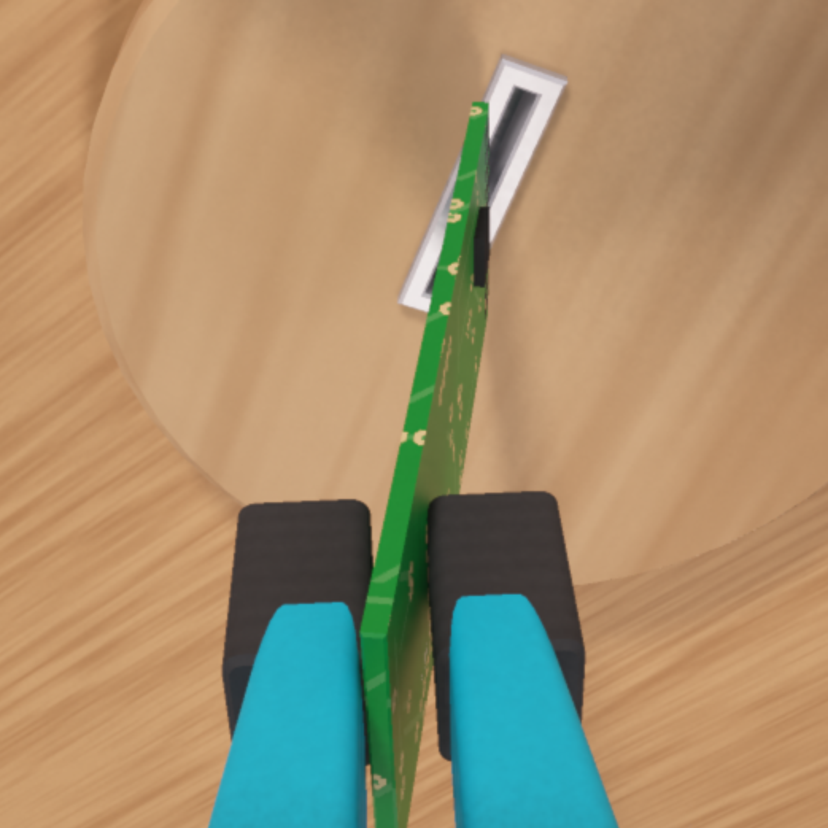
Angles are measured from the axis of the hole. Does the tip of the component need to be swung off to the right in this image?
No.
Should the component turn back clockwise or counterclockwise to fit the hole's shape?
clockwise
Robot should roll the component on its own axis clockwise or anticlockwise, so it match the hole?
clockwise
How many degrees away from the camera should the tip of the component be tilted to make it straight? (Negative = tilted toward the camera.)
2°
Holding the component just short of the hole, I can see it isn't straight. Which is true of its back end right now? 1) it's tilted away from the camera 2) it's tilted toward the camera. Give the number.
1
